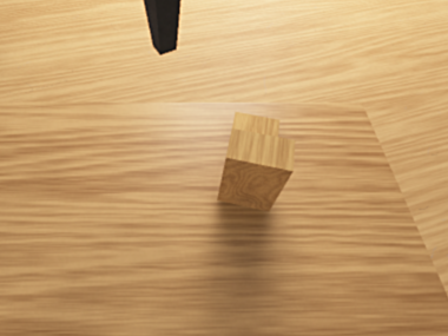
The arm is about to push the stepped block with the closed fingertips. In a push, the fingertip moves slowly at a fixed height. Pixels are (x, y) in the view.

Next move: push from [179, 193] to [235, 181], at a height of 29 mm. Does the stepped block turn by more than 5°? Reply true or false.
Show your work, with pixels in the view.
In the view, it goes mostly right.
The center of mass is at [252, 165].
The push's line passes below the center of mass.
Pushing right, below the center of mass, turns it counterclockwise.
Answer: true
